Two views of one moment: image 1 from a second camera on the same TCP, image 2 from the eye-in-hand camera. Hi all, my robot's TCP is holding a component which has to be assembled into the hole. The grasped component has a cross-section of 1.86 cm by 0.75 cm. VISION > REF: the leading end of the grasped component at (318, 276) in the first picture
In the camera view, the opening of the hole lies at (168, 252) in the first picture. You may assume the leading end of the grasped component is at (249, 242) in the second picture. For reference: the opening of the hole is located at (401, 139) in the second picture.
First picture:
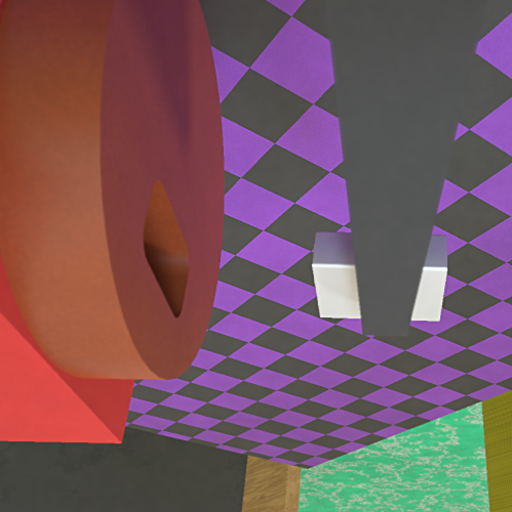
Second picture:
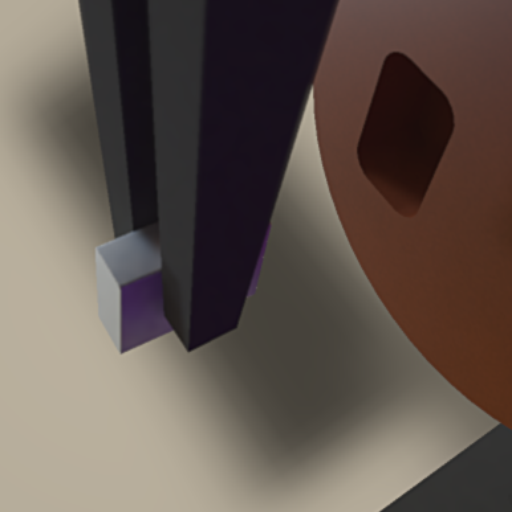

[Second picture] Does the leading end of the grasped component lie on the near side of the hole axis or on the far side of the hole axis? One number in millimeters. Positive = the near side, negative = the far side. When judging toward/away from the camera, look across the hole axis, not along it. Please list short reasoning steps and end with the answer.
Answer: The second picture: leading end at (249, 242), hole at (401, 139)
The first picture: leading end at (318, 276), hole at (168, 252)
Let g be the gap along the axis, d the offset away from the second picture's camera, and s the offset downward in the second picture
s ≈ 4.2 mm
In the second picture it looks 24.9 mm out along the axis: 0.84 g + 0.54 d - 0.01 s = 24.9
In the first picture it looks 3.9 mm across the axis (down is positive): 0.89 d - 0.47 s = 3.9
Solving: g = 25.5 mm, d = 6.6 mm
=> -6.6
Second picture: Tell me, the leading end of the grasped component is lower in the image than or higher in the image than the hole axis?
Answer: Lower
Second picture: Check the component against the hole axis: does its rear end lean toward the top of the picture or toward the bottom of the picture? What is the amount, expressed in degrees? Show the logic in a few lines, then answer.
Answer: Leading end at (249, 242)
20 mm back along its center line: (126, 295)
If it were straight, that would be at (128, 300)
The difference has a component of 5.3 px toward the top of the picture
At about 7.17 px/mm, that's 5.3 / 7.17 = 0.7 mm
Its rear end leans asin(0.7 / 20) = 2° that way, so its leading end points toward the bottom of the picture
=> Up, 2°
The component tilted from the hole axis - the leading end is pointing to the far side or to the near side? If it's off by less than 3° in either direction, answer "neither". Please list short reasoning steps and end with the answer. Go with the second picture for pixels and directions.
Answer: If it were straight, the component would be seen about 68° from end-on
It's seen about 68° from end-on
Its rear end leans 68 - 68 = 0°
=> neither
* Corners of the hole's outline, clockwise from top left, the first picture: (157, 169), (191, 258), (179, 326), (139, 245)
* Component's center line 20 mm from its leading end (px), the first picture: (427, 279)
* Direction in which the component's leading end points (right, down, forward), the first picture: [-1.00, -0.03, 0.04]
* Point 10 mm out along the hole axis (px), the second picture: (344, 165)
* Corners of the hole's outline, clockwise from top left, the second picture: (390, 38), (462, 111), (410, 228), (352, 161)
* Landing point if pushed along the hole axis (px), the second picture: (390, 174)
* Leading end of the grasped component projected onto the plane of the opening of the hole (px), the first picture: (179, 274)
